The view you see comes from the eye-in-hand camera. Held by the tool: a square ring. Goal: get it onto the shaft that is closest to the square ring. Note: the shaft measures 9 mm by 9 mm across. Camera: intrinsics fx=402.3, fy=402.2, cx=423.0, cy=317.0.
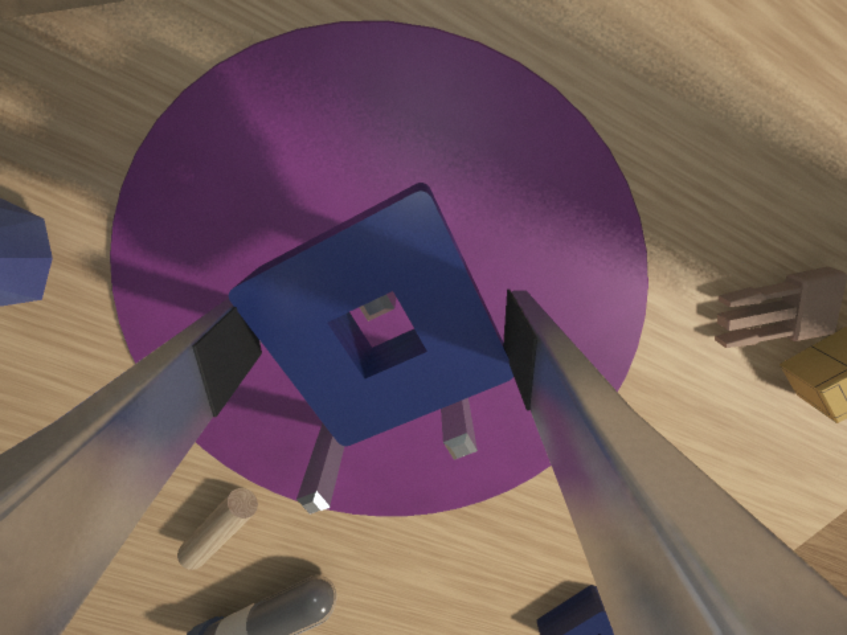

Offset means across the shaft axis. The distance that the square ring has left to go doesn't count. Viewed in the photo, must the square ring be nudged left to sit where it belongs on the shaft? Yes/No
Yes
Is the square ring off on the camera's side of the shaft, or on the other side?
the camera's side
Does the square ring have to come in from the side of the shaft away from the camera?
No
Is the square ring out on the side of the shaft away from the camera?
No
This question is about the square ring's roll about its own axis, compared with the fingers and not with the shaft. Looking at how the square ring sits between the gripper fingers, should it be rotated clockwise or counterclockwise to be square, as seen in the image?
Clockwise
